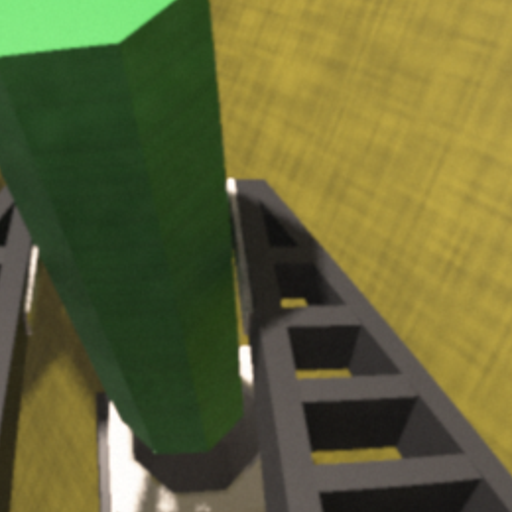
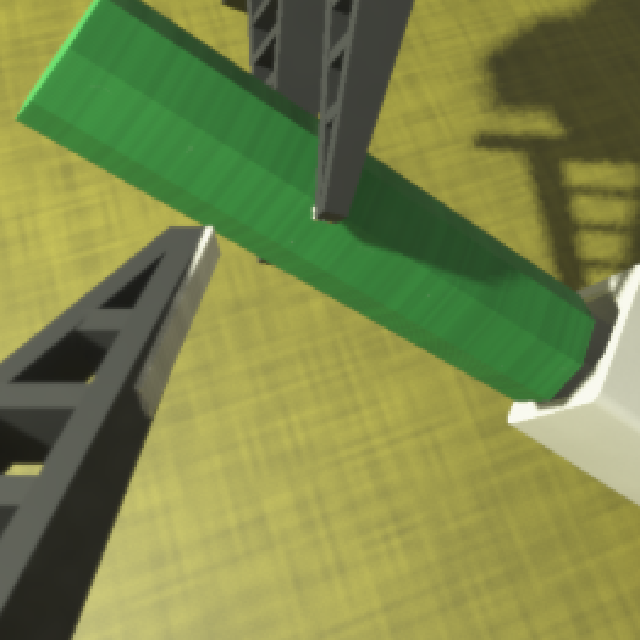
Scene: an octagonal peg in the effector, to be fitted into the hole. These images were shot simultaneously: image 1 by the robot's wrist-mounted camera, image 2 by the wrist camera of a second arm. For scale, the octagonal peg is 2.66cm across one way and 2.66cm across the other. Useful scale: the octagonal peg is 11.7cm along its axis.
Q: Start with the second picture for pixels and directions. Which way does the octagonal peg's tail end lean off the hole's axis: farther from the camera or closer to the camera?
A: closer

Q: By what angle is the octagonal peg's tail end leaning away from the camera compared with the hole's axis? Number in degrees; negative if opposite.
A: -10

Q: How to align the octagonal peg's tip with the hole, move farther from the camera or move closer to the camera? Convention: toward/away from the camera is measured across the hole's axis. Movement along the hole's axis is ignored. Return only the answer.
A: farther

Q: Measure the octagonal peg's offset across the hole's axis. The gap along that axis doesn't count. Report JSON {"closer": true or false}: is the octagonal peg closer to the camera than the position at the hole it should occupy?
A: {"closer": true}

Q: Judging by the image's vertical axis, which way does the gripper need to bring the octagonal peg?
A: Up

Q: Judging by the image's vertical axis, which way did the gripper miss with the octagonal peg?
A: Down

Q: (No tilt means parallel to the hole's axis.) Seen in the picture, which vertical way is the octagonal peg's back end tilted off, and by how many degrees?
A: Down, 2°
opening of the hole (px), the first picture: (195, 429)
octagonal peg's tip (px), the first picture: (181, 395)
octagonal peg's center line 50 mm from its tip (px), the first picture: (152, 286)
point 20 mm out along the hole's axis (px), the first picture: (202, 408)
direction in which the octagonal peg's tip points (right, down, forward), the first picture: [0.14, 0.57, 0.81]
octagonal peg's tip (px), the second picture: (549, 348)
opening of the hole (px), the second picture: (574, 345)
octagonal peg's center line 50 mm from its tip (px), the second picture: (376, 242)
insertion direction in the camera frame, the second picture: [0.76, 0.55, 0.34]
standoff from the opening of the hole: 7.3 mm
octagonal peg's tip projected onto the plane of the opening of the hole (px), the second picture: (573, 364)
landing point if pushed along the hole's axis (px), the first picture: (179, 403)

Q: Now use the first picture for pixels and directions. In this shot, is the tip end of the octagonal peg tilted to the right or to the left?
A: It's tilted to the right.

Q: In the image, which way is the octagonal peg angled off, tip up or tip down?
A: Tip down

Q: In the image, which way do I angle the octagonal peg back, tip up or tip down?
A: Tip up
